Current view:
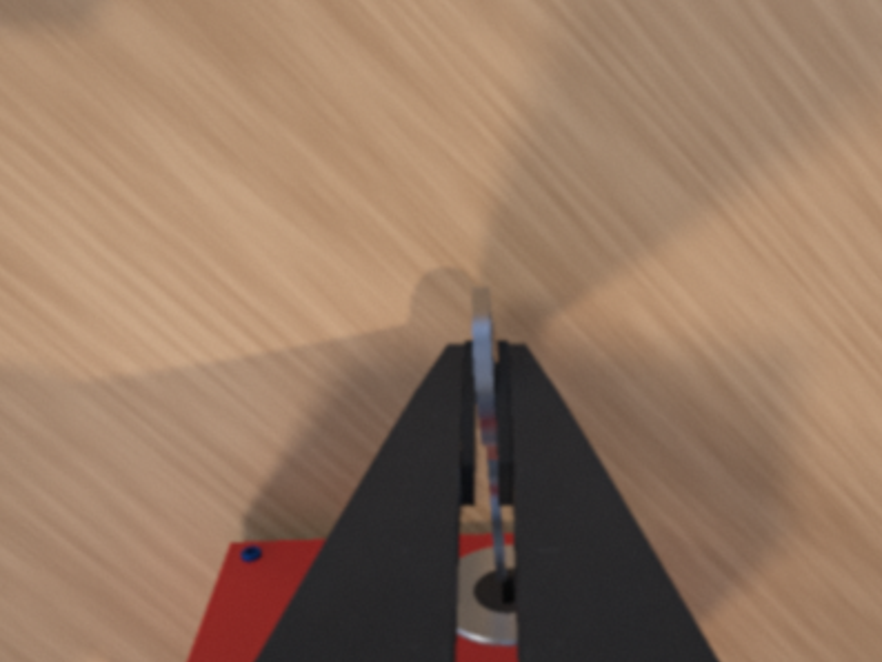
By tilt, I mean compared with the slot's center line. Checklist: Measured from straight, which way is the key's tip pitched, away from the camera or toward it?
The tip is pitched 8° toward the camera.
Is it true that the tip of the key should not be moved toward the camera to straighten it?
Yes
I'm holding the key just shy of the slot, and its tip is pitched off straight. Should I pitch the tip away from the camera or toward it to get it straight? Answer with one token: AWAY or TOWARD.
AWAY
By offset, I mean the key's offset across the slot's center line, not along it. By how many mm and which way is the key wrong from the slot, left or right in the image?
1 mm left
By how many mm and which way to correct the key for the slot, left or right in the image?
1 mm right
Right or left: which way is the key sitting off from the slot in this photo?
left
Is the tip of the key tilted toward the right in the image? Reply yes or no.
yes
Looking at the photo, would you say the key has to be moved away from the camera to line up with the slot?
No
